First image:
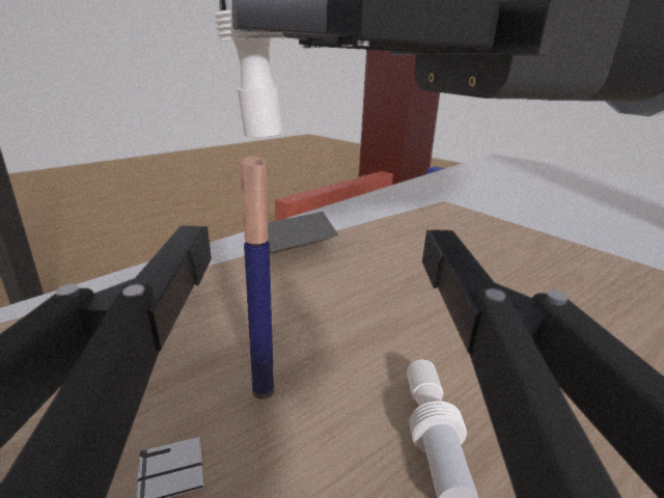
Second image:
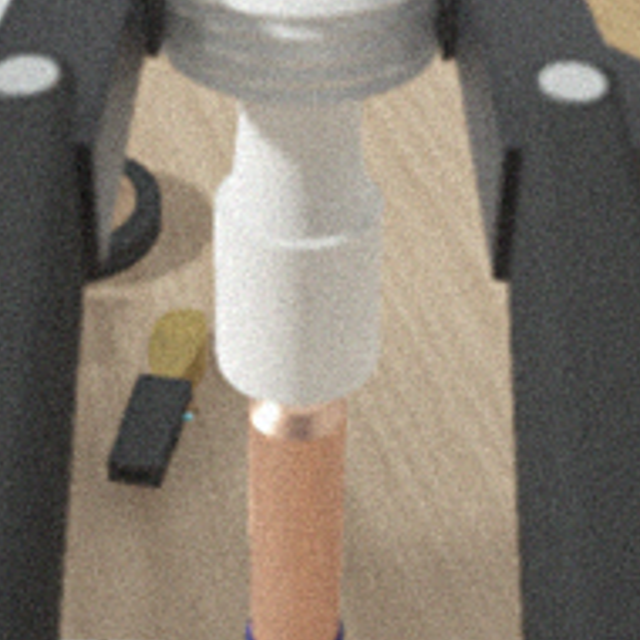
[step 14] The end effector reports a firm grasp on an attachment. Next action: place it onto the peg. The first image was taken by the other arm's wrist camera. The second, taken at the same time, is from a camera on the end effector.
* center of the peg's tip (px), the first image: (252, 158)
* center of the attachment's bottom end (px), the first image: (263, 133)
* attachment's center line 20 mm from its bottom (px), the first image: (257, 85)
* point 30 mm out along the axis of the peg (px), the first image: (249, 87)
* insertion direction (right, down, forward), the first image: [-0.03, 0.91, 0.41]
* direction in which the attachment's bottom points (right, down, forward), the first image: [0.05, 0.89, 0.45]
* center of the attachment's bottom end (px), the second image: (298, 352)
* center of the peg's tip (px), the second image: (298, 390)
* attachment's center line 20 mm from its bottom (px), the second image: (299, 193)
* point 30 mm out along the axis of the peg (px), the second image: (302, 179)
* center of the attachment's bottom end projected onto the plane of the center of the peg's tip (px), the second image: (297, 426)
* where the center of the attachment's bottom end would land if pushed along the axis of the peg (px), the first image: (264, 157)
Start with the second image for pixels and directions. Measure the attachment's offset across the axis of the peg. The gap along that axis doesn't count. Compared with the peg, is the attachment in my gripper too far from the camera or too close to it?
It's too close to the camera.
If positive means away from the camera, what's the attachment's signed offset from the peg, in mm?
-5.4 mm
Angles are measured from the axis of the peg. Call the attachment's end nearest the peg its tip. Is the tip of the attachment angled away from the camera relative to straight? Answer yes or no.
no
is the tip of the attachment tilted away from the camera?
no
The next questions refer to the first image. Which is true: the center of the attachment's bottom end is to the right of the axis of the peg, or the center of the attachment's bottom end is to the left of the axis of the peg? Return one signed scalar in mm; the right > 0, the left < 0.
5.3
